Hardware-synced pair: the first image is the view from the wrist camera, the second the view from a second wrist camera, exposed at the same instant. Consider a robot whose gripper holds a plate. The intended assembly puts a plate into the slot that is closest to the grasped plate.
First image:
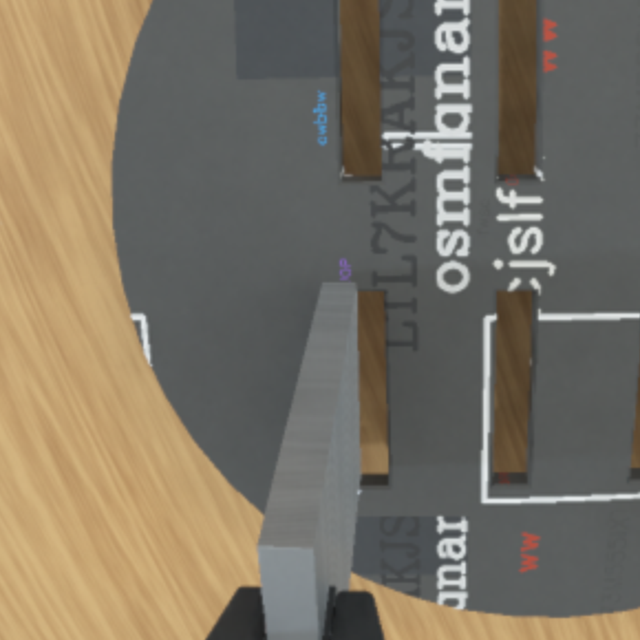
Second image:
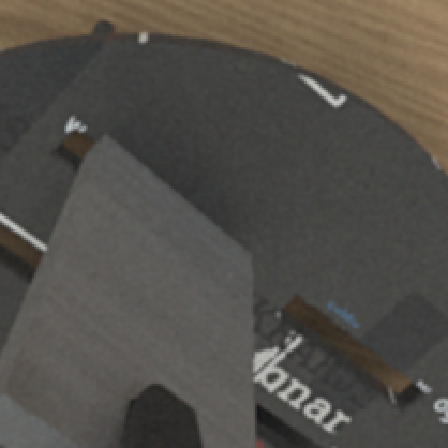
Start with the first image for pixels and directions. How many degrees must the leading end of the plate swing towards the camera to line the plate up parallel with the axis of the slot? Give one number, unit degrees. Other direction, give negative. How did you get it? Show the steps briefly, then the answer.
If it were straight, the plate would be seen about 25° from end-on
It's seen about 29° from end-on
Its rear end leans 29 - 25 = 4° farther from the camera, so its leading end points closer to the camera
=> -4

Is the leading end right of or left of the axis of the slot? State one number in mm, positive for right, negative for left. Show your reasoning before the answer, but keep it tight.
Leading end at (342, 382), slot at (367, 394)
Gap along the axis ≈ 3.5 mm
Pushed straight in, it lands at (343, 375)
Its miss has a component of 26.5 px left
Scale that way ≈ 5.09 px/mm
Offset = 26.5 / 5.09 = 5.2 mm
=> -5.2

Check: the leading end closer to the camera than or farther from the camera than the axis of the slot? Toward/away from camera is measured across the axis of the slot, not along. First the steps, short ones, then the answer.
The first image: leading end at (342, 382), slot at (367, 394)
The second image: leading end at (170, 205), slot at (142, 199)
Let g be the gap along the axis, d the offset away from the first image's camera, and s the offset to the right in the first image
s ≈ -5.2 mm
In the first image it looks -1.7 mm out along the axis: 0.44 g + 0.9 d + 0.03 s = -1.7
In the second image it looks 0.6 mm out along the axis: 0.5 g - 0.6 d + 0.62 s = 0.6
Solving: g = 3.5 mm, d = -3.4 mm
=> closer
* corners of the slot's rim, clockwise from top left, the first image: (344, 292), (383, 292), (388, 487), (352, 487)
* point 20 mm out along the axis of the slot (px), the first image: (361, 442)
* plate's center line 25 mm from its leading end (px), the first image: (331, 452)
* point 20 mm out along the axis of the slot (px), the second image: (136, 251)
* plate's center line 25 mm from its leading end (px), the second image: (159, 270)
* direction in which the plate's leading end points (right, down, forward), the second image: [0.00, -0.30, 0.95]
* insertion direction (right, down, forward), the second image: [-0.05, -0.34, 0.94]
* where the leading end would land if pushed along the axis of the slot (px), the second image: (171, 197)
